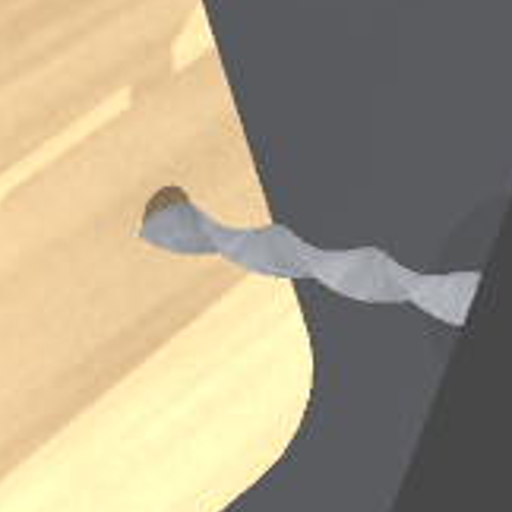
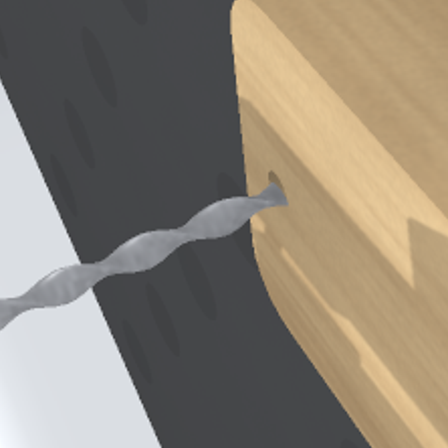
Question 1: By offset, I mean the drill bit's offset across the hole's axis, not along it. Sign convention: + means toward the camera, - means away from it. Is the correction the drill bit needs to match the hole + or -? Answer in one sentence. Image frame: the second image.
The correction is -.
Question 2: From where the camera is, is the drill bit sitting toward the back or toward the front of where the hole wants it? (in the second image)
front
